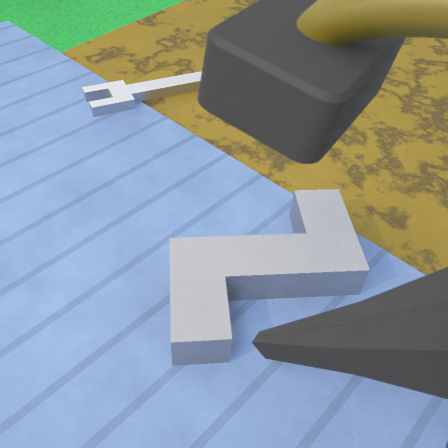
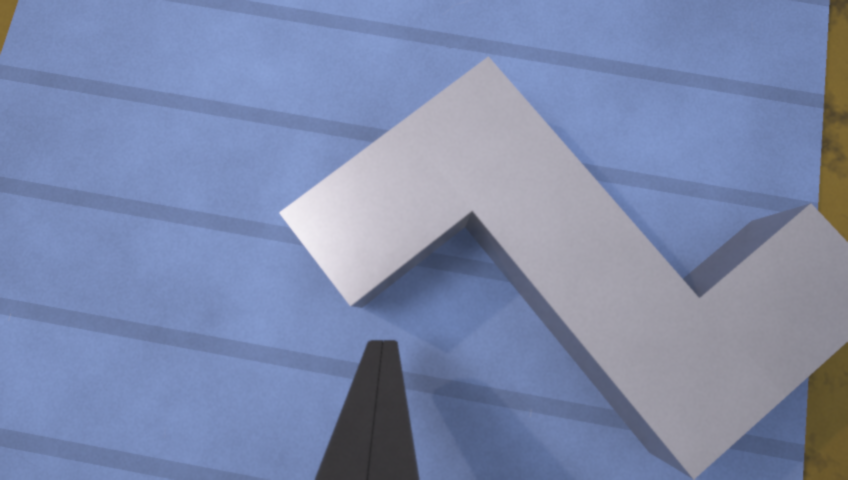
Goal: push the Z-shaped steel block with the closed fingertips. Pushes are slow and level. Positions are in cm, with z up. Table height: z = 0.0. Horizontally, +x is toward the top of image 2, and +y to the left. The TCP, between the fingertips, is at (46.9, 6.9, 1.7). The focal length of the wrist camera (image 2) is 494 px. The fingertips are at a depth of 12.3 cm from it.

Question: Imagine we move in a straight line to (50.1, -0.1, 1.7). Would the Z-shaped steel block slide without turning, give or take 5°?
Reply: Yes.
